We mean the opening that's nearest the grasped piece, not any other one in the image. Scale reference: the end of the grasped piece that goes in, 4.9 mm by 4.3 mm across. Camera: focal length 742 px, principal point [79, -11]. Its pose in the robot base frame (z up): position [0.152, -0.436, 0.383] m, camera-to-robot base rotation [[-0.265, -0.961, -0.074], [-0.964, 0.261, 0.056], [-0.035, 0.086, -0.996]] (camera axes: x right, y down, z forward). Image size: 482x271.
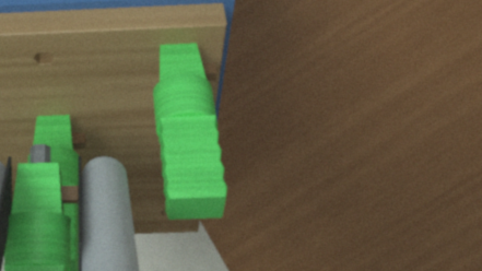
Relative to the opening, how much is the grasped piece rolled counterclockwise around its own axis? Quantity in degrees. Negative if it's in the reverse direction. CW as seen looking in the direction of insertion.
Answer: 0.0
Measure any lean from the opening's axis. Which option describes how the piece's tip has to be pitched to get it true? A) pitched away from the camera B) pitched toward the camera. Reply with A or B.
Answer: A
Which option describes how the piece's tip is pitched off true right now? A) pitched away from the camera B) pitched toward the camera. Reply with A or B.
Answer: B
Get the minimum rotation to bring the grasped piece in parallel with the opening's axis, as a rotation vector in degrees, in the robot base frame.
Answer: [3, 11, 1]
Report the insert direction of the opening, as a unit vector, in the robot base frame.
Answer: [0.67, -0.15, -0.73]
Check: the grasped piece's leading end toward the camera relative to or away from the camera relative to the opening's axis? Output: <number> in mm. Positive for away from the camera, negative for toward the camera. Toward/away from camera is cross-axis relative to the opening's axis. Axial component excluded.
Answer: 0.1
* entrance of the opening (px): [44, 58]
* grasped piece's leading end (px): [40, 147]
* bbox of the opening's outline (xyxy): [33, 52, 54, 64]
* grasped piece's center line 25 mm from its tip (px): [37, 256]
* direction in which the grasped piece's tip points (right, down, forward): [0.00, -0.86, 0.52]
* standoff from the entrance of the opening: 26.0 mm
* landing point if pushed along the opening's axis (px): [43, 59]
